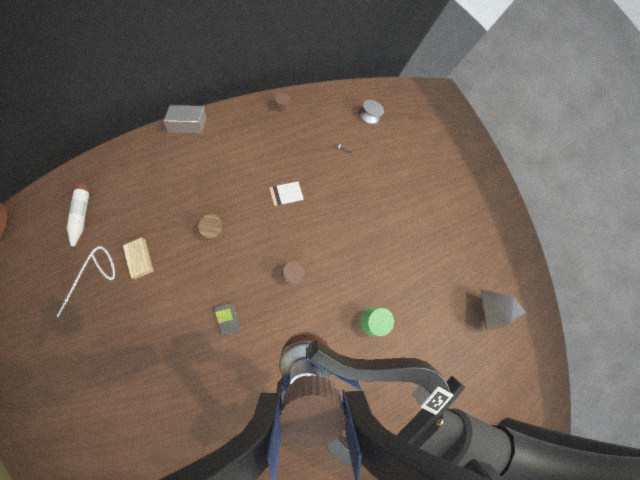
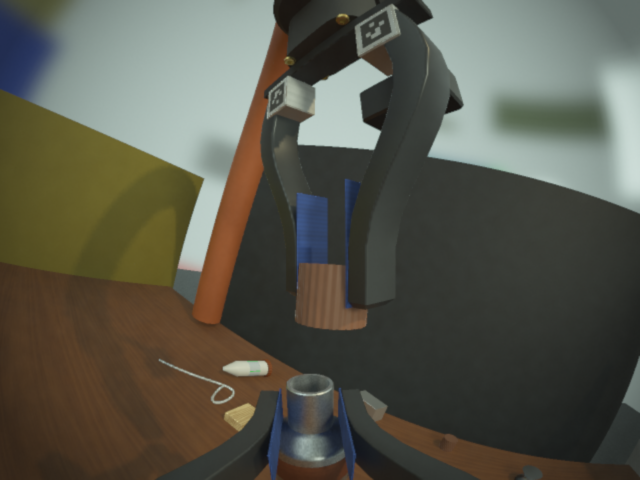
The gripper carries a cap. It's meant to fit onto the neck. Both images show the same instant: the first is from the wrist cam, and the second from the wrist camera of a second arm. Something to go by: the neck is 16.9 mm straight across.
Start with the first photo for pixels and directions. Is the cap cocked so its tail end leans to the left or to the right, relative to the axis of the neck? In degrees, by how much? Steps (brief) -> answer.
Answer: Leading end at [312, 399]
10 mm back along its center line: [312, 410]
If it were straight, that would be at [312, 413]
The difference has a component of 0.2 px to the left
At about 2.56 px/mm, that's 0.2 / 2.56 = 0.1 mm
Its tail end leans asin(0.1 / 10) = 1° that way, so its leading end points to the right
Final answer: Left, 1 deg
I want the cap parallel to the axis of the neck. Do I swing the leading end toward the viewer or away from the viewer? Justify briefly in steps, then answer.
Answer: If it were straight, the cap would be seen about 34° from end-on
It's seen about 28° from end-on
Its tail end leans 34 - 28 = 6° toward the viewer, so its leading end points away from the viewer
Final answer: Toward
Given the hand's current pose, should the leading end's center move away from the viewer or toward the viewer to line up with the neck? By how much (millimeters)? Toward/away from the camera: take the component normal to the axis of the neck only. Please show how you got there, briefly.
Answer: The first photo: leading end at [312, 399], neck at [305, 387]
The second photo: leading end at [330, 322], neck at [309, 383]
Let g be the gap along the axis, d the offset away from the first photo's camera, and s the offset to the right in the first photo
s ≈ 3.1 mm
In the first photo it looks 5.7 mm out along the axis: 0.52 g + 0.86 d - 0.02 s = 5.7
In the second photo it looks 20.7 mm out along the axis: 0.88 g - 0.28 d - 0.37 s = 20.7
Solving: g = 22.6 mm, d = -7.0 mm
Final answer: Away, 7.0 mm
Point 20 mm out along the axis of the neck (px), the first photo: [305, 408]
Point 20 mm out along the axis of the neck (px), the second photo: [309, 331]
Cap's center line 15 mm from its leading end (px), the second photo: [333, 279]
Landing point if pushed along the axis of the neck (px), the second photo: [330, 380]
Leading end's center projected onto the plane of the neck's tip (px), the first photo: [311, 375]
